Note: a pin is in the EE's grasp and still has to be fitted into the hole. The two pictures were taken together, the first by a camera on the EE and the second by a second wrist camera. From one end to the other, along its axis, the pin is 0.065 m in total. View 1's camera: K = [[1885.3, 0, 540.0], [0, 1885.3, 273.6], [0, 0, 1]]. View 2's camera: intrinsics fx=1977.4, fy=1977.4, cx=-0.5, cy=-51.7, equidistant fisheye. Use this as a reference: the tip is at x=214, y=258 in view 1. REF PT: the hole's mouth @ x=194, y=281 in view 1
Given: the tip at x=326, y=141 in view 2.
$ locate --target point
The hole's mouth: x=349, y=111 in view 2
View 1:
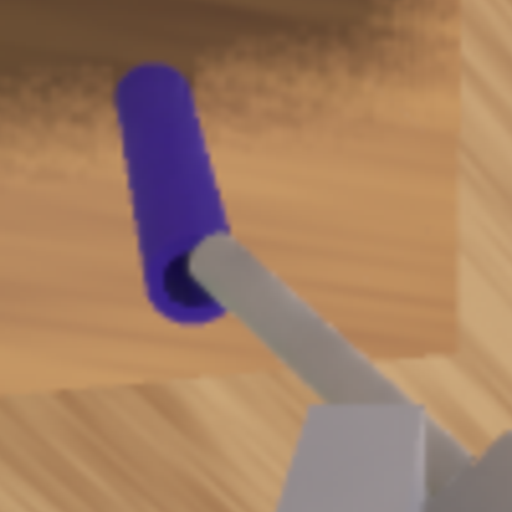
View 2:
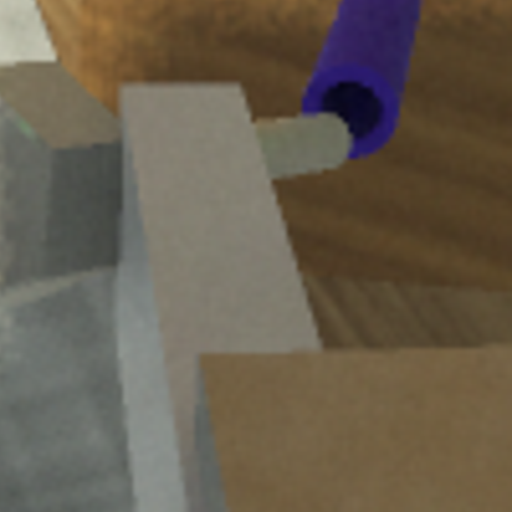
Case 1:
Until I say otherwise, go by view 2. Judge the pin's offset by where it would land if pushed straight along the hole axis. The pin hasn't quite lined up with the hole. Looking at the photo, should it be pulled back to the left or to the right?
It should be pulled back to the right.
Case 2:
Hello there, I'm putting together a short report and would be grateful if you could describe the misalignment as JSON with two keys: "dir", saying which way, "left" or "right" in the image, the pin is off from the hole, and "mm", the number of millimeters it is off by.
{"dir": "left", "mm": 1.5}
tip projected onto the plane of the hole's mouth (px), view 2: x=327, y=137
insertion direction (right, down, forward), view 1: [-0.25, -0.39, 0.89]
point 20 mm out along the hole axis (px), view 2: x=333, y=165
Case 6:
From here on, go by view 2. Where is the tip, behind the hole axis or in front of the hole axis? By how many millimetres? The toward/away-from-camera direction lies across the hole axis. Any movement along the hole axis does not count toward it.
behind, 3.6 mm
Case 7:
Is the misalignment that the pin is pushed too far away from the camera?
Yes
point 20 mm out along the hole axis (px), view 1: x=211, y=359
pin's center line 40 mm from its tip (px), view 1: x=422, y=452
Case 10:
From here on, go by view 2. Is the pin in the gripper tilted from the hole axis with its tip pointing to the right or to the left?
right
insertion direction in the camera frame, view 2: [0.25, -0.19, 0.95]
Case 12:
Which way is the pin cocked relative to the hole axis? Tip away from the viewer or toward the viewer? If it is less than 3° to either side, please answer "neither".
away
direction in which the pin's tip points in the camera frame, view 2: [0.60, 0.01, 0.80]
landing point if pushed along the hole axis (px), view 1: x=213, y=253
